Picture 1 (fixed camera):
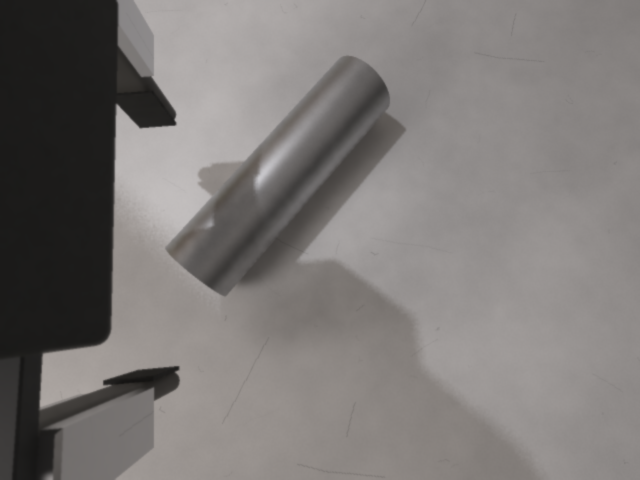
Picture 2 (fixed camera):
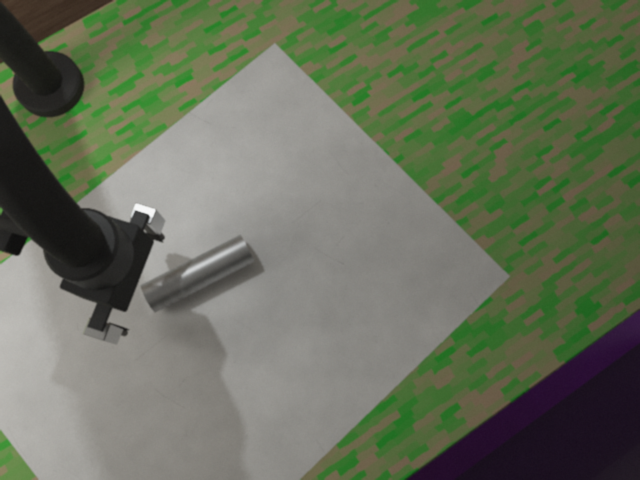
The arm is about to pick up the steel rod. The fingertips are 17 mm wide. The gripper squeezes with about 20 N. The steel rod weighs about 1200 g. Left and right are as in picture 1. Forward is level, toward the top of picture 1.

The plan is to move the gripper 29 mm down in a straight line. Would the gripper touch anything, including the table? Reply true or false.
false
